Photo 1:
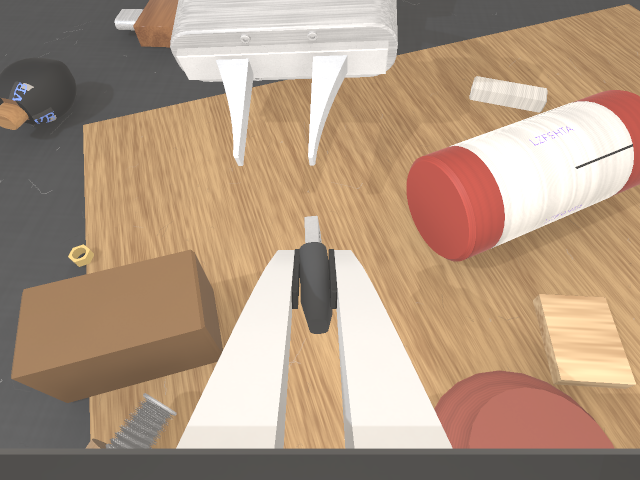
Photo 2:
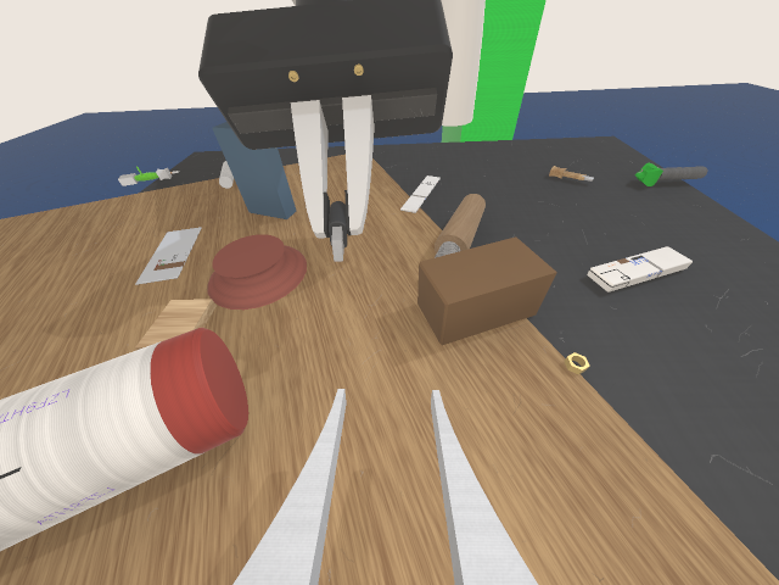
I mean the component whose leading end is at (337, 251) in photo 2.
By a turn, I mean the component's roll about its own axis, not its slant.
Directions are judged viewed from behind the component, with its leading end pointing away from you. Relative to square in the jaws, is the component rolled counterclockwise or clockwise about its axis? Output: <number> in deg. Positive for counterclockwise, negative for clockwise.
6

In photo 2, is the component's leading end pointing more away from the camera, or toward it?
toward

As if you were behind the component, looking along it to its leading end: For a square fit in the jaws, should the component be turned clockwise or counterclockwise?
clockwise

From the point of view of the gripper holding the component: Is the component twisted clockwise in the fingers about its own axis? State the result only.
no
